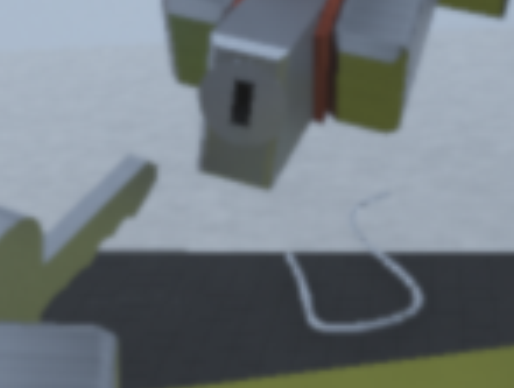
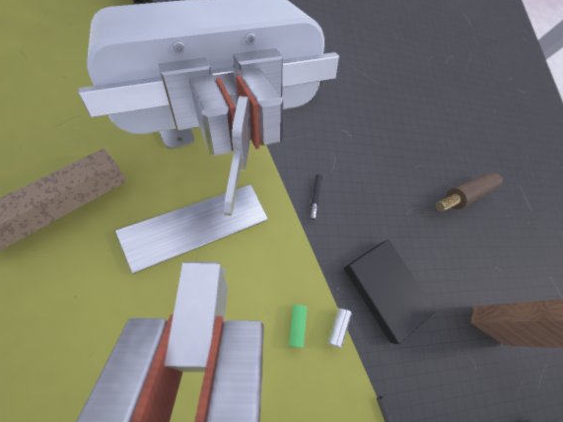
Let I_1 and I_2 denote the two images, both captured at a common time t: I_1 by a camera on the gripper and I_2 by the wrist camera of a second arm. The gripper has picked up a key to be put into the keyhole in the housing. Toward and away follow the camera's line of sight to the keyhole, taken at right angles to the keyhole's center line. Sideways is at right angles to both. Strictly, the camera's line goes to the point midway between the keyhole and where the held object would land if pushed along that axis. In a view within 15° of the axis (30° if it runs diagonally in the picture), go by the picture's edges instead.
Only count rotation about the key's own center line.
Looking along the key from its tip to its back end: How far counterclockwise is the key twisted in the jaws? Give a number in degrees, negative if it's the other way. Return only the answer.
2
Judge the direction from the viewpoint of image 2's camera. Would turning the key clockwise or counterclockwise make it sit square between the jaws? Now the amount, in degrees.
clockwise, 2°
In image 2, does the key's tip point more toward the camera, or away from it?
toward
